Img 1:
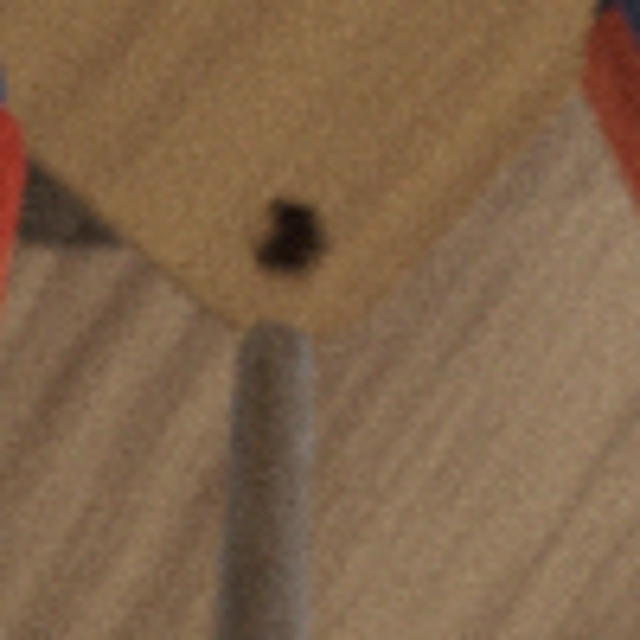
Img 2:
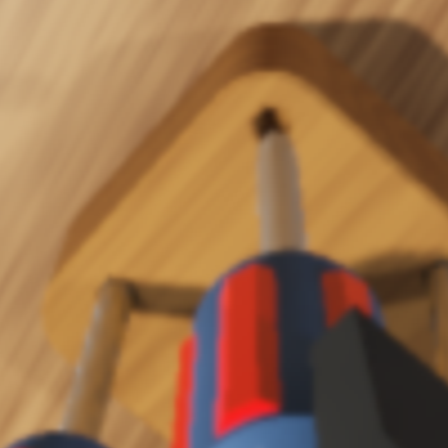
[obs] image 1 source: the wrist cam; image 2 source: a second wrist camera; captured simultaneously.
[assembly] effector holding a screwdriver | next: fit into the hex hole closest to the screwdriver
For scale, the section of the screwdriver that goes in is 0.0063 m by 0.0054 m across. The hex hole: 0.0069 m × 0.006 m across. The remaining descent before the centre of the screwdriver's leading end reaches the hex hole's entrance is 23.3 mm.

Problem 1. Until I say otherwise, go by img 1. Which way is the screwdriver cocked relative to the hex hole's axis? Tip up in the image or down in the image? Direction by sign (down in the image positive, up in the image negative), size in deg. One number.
-2

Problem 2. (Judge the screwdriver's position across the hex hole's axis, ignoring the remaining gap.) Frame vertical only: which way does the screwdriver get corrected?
Toward the top

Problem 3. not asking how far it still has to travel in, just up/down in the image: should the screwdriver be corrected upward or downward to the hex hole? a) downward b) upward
b

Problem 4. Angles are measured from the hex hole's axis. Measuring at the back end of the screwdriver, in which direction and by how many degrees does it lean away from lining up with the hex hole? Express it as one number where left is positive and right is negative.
+2°

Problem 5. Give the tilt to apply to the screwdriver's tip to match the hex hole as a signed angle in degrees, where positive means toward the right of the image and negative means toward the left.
-2°
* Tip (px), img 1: (274, 353)
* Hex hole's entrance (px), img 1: (284, 239)
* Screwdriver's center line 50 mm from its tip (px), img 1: (262, 593)
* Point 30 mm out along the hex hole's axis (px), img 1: (294, 337)
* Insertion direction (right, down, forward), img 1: [-0.02, -0.50, 0.87]
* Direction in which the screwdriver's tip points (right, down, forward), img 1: [0.02, -0.53, 0.85]
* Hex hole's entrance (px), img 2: (272, 126)
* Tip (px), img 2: (277, 150)
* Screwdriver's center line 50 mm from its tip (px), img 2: (283, 248)
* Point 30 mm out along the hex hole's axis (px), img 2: (267, 182)
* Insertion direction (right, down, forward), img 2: [0.02, -0.47, 0.88]
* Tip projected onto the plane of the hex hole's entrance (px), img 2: (280, 108)
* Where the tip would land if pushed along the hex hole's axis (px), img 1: (268, 276)
